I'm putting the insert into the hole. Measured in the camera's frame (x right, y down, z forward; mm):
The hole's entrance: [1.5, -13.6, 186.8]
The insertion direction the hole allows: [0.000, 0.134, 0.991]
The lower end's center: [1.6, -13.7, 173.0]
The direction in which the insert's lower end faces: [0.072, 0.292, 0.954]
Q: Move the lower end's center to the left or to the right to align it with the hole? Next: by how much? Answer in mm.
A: 0.0 mm

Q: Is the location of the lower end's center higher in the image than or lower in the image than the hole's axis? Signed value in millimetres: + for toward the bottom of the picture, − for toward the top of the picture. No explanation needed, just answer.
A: 1.8

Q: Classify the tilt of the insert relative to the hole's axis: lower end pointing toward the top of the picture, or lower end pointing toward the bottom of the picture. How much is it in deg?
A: down, 9.3°

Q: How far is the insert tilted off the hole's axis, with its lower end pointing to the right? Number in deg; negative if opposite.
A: 4.2
